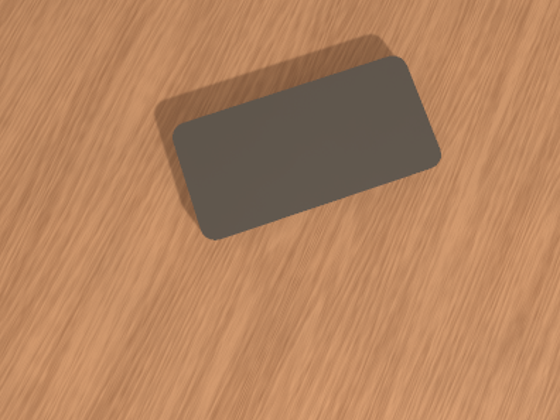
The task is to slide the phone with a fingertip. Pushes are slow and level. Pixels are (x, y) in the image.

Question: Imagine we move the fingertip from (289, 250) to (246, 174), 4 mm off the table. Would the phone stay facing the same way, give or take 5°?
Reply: No
